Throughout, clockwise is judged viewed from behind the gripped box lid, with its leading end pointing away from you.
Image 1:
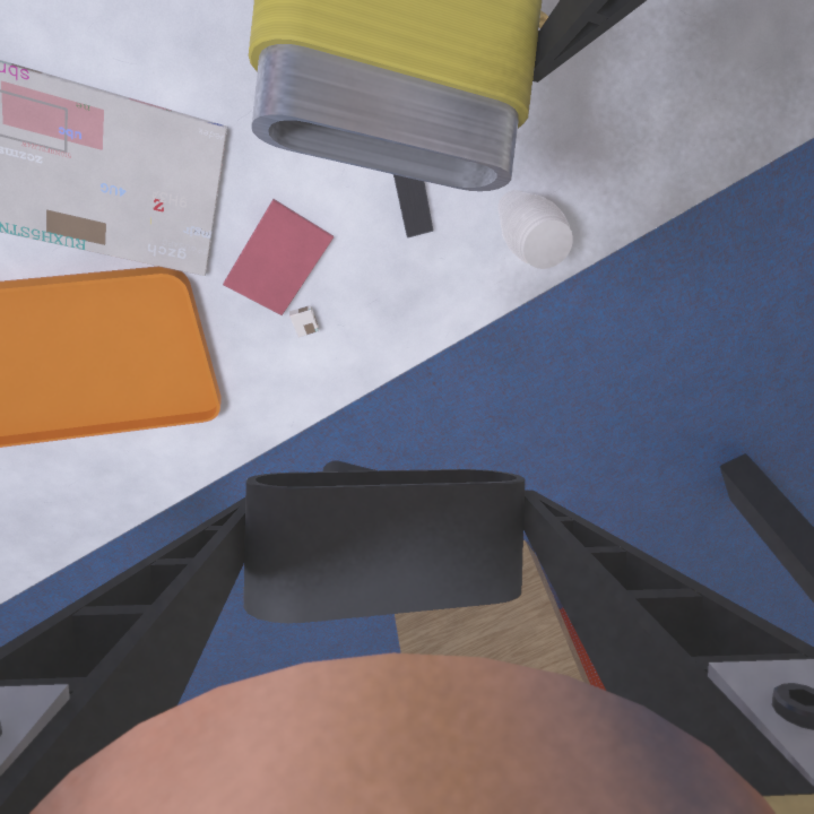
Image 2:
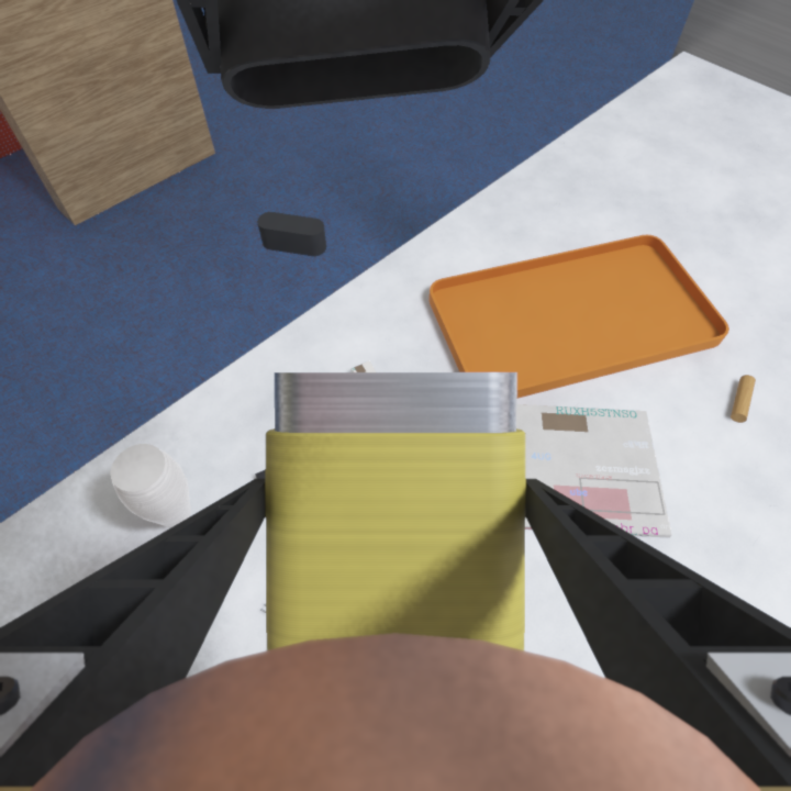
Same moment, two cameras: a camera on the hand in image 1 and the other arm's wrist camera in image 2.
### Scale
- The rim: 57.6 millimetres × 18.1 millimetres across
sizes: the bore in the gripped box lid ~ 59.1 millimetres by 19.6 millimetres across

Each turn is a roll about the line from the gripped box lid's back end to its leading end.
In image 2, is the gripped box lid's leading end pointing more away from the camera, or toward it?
Toward
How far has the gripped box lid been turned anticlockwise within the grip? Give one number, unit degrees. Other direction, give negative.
-17
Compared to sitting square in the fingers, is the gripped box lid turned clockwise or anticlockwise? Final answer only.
Clockwise
